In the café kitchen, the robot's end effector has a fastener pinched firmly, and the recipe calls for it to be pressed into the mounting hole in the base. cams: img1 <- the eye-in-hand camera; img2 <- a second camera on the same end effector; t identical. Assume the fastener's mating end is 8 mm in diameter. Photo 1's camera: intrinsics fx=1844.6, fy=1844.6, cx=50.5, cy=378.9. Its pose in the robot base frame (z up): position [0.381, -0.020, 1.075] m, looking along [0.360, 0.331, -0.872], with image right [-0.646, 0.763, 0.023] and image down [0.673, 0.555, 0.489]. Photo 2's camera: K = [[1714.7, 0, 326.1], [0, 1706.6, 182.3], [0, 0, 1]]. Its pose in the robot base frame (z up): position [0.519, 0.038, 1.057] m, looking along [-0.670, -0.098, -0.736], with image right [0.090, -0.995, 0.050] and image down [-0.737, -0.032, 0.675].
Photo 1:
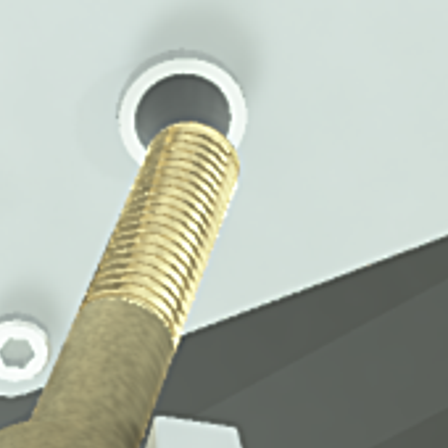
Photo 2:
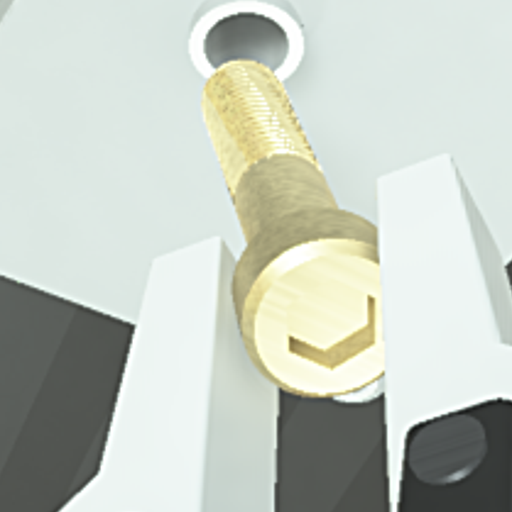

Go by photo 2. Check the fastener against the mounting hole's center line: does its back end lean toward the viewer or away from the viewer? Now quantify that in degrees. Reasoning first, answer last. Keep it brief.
Tip at (241, 97)
30 mm back along its center line: (292, 226)
If it were straight, that would be at (247, 333)
The difference has a component of 87.8 px toward the viewer
At about 8.75 px/mm, that's 87.8 / 8.75 = 10.0 mm
Its back end leans asin(10.0 / 30) = 19° that way, so its tip points away from the viewer
So: 19° toward
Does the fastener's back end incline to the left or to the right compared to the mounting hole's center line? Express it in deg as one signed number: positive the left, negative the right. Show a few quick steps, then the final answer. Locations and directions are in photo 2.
Tip at (241, 97)
30 mm back along its center line: (292, 226)
If it were straight, that would be at (247, 333)
The difference has a component of 47.5 px to the right
At about 12.59 px/mm, that's 47.5 / 12.59 = 3.8 mm
Its back end leans asin(3.8 / 30) = 7° that way, so its tip points to the left
So: -7
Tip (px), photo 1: (194, 160)
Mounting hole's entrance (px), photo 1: (182, 119)
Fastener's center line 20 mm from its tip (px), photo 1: (136, 305)
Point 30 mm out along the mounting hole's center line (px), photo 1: (218, 270)
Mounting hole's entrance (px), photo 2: (246, 46)
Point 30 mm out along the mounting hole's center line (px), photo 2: (252, 264)
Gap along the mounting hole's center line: 8.0 mm
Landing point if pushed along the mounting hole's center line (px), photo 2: (240, 45)
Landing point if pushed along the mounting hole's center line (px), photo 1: (186, 124)
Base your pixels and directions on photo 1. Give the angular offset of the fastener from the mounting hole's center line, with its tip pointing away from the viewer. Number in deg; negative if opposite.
-7
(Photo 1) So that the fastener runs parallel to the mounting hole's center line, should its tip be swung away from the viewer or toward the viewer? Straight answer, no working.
Away
